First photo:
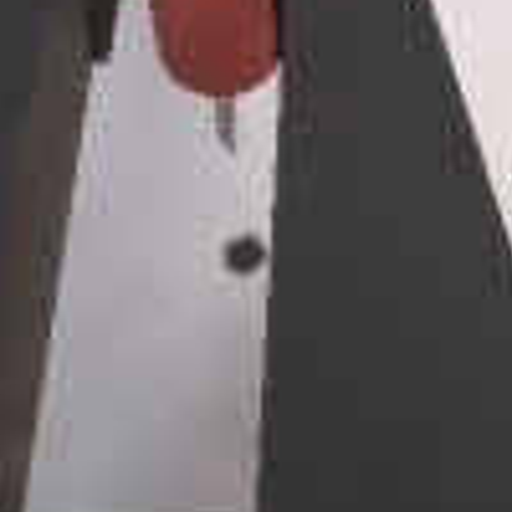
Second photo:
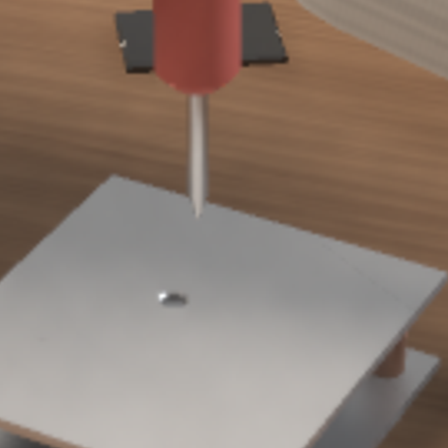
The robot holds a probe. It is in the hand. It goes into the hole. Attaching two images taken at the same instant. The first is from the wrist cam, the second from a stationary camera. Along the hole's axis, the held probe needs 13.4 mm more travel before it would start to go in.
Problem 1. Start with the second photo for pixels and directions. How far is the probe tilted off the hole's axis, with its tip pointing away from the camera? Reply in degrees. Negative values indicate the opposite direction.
1
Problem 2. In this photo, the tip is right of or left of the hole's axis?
Right
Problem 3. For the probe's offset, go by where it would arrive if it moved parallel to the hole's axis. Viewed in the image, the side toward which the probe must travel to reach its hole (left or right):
Left
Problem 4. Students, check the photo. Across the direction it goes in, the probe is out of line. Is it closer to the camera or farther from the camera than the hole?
Closer
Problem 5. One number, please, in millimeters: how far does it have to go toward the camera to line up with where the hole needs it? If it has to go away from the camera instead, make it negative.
-1 mm
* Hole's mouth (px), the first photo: (244, 253)
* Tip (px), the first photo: (235, 152)
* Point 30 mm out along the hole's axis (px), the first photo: (221, 102)
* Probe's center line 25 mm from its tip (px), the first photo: (220, 14)
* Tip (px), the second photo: (197, 218)
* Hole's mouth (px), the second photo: (174, 299)
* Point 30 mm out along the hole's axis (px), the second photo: (175, 97)
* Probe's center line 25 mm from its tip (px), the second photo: (197, 43)
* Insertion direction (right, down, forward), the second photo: [0.02, 0.77, 0.63]
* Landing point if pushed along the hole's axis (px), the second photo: (196, 305)
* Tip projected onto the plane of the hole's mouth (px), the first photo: (244, 216)
